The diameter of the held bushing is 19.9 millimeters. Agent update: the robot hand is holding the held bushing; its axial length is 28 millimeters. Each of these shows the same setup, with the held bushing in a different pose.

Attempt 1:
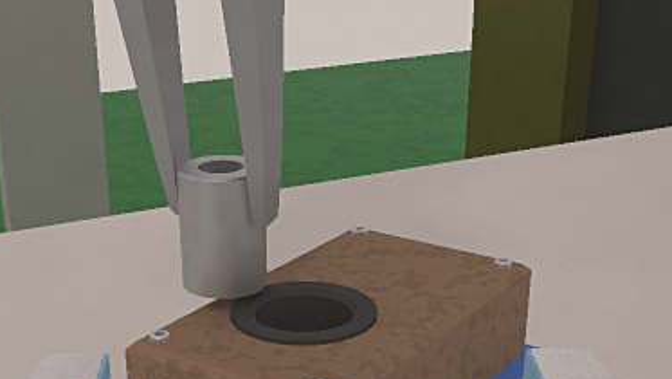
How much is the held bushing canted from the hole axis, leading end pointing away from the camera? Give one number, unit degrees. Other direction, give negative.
0

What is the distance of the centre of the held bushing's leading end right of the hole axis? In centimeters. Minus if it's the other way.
-1.81

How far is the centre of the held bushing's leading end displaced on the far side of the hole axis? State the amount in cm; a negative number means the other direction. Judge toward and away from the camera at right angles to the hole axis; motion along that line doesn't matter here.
0.94

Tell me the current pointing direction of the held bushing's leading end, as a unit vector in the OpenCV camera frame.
[0.02, 0.90, 0.43]

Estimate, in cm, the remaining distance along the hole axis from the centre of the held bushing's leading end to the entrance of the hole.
0.32 cm

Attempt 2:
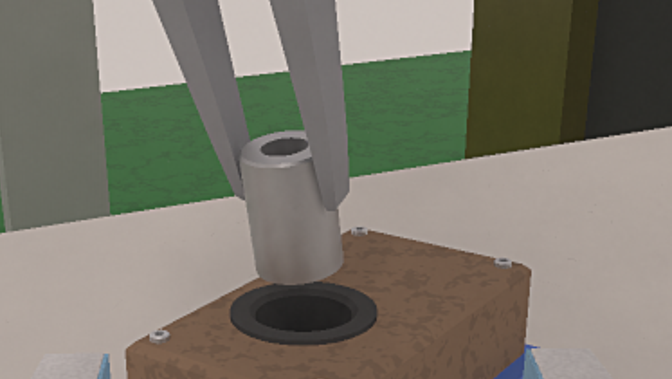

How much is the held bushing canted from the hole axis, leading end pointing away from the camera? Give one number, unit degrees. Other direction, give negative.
6

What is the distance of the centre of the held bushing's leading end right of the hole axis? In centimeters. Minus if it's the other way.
-0.08

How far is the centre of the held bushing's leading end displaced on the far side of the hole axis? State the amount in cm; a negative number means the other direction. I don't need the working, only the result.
0.06

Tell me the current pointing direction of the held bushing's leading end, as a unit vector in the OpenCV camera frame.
[0.13, 0.85, 0.51]

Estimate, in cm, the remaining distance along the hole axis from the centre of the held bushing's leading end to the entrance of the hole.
1.09 cm

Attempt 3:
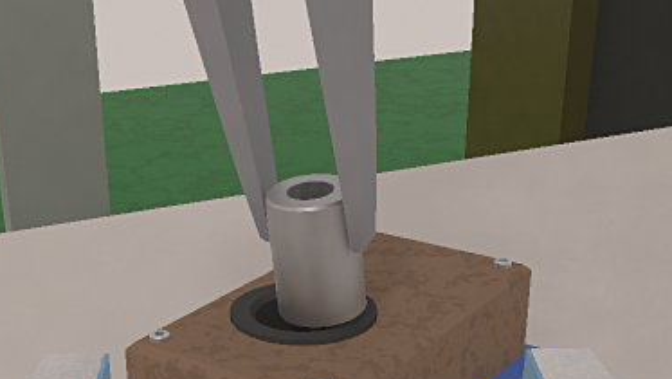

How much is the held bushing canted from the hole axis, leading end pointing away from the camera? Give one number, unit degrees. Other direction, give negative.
4

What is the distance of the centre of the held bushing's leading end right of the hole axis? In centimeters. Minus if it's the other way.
0.43

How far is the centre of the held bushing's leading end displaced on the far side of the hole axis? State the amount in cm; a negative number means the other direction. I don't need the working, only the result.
-0.25

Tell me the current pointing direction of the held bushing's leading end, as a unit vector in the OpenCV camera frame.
[0.12, 0.87, 0.48]

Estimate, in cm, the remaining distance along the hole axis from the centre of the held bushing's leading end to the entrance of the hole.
0.19 cm

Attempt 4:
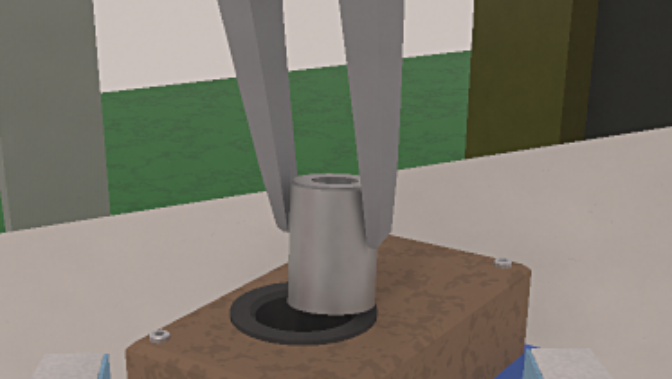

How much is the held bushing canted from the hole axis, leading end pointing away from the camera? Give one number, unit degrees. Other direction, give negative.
-8

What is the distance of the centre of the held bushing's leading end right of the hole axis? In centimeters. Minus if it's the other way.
0.63

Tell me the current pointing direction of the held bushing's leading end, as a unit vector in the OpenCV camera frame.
[-0.02, 0.95, 0.30]

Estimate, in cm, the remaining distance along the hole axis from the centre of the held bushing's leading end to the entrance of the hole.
0.16 cm

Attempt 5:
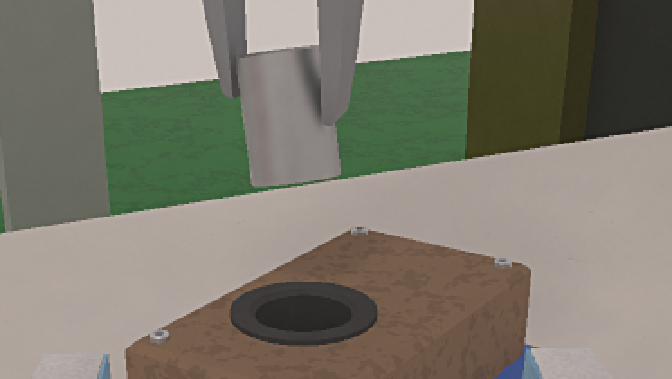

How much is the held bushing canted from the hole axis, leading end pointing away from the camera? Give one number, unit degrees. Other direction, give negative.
-12

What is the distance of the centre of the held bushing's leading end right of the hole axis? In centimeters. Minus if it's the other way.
-0.14

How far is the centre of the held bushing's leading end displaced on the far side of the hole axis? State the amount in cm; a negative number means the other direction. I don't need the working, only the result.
0.50

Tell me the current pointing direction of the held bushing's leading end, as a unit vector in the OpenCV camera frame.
[0.13, 0.97, 0.22]

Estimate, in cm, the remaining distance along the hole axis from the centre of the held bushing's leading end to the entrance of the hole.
2.92 cm

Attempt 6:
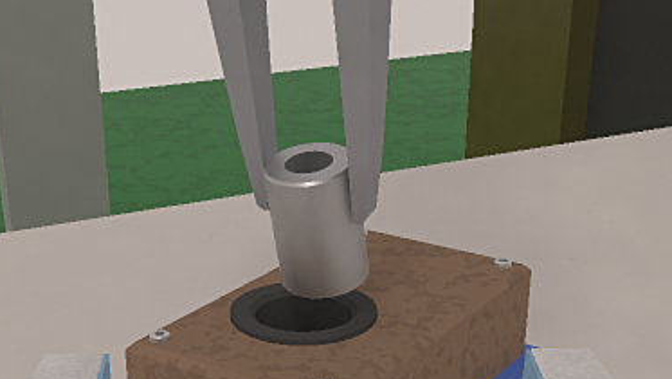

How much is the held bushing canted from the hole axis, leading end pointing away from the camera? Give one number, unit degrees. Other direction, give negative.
10

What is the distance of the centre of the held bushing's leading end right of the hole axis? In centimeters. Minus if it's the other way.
0.49

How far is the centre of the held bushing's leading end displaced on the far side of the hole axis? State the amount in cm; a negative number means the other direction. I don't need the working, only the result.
0.03

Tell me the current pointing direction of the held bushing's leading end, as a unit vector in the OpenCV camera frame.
[0.15, 0.81, 0.56]

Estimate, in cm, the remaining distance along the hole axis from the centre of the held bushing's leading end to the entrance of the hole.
0.85 cm

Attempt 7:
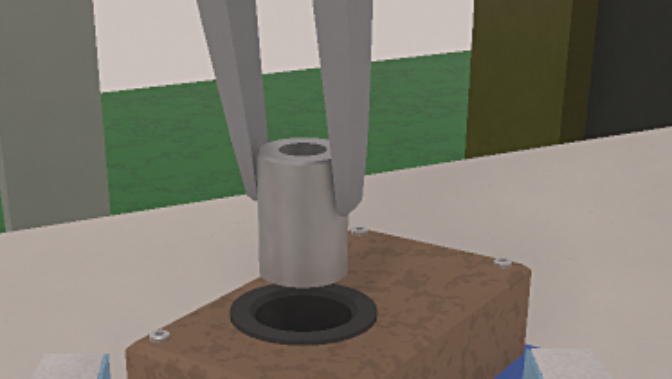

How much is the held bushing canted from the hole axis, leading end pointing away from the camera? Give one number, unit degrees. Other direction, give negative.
0

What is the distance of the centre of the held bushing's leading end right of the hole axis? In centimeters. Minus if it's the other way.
0.00

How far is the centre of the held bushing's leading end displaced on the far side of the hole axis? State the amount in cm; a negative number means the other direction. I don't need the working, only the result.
0.00

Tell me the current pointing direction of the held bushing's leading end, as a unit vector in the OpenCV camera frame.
[0.02, 0.90, 0.43]

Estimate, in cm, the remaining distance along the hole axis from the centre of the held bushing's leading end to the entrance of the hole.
0.95 cm

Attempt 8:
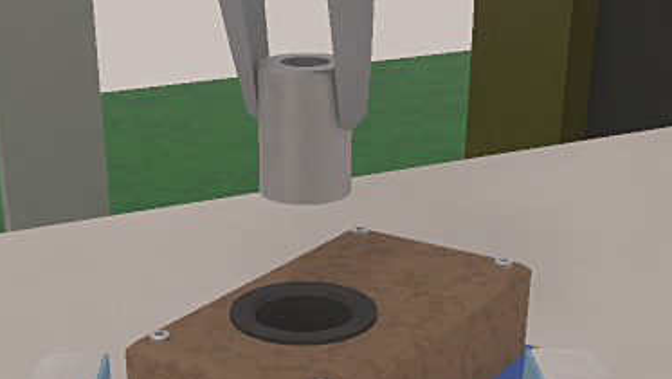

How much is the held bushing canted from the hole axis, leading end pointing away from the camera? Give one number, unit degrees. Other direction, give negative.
0

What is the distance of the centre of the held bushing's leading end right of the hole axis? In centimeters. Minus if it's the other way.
0.05

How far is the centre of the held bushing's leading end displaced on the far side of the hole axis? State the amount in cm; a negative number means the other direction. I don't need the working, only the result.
0.07

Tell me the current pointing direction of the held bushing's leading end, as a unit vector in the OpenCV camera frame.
[0.01, 0.90, 0.43]

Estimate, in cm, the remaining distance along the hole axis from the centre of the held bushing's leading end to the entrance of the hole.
2.79 cm
